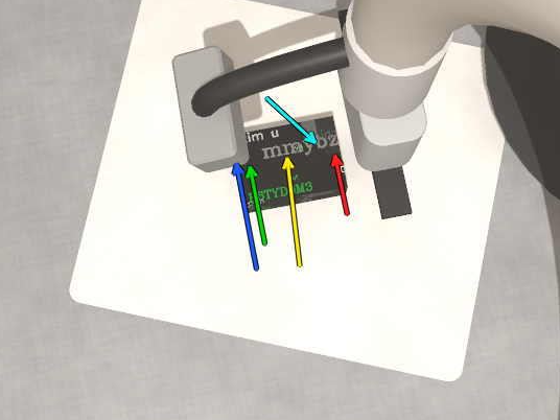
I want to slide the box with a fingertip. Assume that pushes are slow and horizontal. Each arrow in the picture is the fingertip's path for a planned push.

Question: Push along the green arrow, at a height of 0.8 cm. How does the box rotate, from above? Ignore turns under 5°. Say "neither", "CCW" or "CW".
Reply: CW
